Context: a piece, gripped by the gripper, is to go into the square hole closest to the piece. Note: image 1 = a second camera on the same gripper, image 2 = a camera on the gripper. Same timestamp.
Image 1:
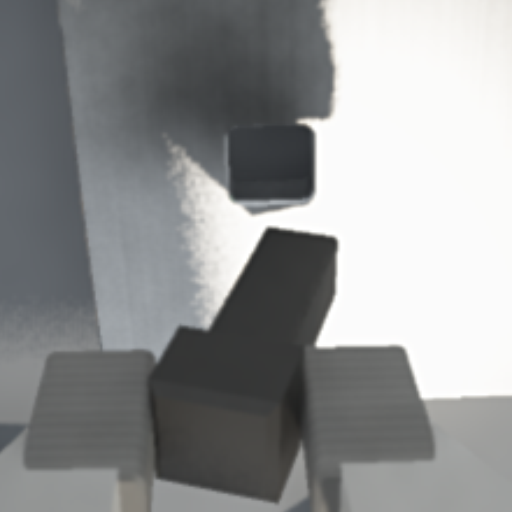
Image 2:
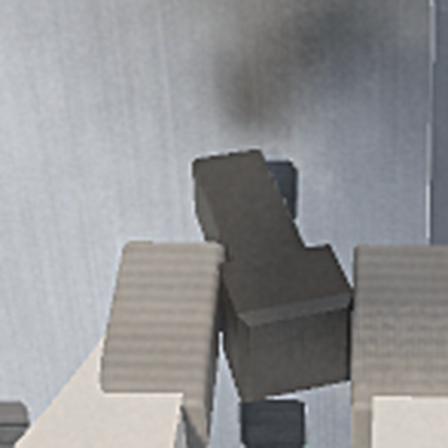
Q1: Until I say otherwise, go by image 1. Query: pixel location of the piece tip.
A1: [300, 262]
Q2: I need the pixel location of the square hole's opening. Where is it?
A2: [271, 165]
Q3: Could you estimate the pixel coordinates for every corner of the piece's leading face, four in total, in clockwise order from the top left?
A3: [263, 223], [340, 234], [337, 300], [263, 288]
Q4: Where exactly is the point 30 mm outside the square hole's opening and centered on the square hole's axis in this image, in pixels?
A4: [286, 320]
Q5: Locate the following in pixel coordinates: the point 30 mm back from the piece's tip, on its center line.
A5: [220, 430]
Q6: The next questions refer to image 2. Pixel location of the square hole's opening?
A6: [258, 194]
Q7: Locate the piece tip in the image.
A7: [228, 182]
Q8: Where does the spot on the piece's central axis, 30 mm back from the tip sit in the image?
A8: [292, 337]
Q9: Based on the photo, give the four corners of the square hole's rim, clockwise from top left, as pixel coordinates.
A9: [219, 162], [294, 162], [297, 224], [224, 225]
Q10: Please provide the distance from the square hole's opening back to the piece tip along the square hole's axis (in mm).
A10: 9 mm
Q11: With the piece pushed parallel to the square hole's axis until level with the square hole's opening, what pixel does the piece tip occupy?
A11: [234, 144]
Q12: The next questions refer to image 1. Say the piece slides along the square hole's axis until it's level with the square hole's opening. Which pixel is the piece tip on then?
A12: [295, 221]
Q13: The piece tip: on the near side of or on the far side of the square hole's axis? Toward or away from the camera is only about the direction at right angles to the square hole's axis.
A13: Far side
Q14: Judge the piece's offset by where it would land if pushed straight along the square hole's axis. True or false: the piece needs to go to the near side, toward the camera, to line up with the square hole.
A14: True
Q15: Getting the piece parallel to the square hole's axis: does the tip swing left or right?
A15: Left
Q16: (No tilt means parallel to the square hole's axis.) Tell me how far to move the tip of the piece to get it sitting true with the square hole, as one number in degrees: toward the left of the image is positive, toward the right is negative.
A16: 18°
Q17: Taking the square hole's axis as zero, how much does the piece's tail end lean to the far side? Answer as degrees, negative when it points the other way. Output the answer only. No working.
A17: -3
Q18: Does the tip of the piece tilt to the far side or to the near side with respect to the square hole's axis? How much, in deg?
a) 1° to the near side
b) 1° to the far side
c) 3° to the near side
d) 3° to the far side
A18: d
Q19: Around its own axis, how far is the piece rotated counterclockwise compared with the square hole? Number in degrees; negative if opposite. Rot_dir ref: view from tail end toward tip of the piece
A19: -1
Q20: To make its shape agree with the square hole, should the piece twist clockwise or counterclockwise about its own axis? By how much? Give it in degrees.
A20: Counterclockwise, 1°
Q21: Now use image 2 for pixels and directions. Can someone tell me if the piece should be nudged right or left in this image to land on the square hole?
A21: It should be nudged right.
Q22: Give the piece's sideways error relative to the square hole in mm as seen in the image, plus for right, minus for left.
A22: -4 mm
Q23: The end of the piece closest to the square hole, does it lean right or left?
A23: It leans left.
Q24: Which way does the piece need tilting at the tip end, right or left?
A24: Right
